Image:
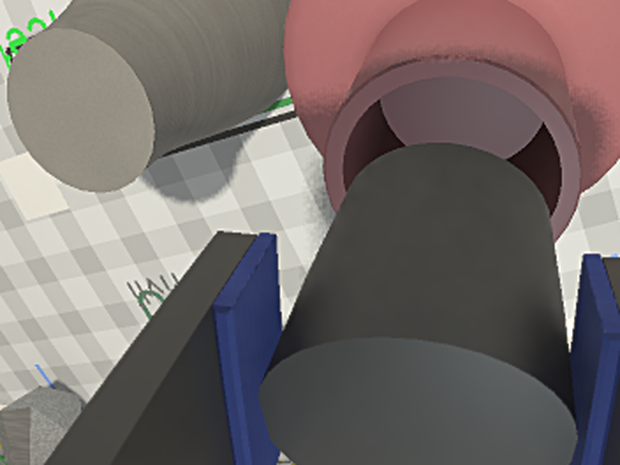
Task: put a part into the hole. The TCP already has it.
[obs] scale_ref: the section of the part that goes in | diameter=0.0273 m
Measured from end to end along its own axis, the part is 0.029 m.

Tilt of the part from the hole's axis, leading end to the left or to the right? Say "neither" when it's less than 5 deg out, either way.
neither
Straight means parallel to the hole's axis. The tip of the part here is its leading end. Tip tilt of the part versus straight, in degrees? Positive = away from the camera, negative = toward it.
-9°
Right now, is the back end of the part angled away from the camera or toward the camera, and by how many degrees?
Away from the camera, 9 degrees
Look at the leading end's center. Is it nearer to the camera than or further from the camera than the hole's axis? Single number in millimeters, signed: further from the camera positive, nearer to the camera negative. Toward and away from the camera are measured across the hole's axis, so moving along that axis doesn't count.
+2
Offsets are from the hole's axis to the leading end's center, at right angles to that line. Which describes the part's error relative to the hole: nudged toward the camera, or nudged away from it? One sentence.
It's nudged away from the camera.
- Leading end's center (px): (446, 228)
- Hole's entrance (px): (451, 179)
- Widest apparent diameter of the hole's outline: 219 px
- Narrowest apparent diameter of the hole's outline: 191 px
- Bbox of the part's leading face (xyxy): [343, 142, 550, 299]
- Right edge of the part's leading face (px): (549, 242)
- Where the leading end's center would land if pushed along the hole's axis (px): (450, 194)
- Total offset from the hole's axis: 2 mm
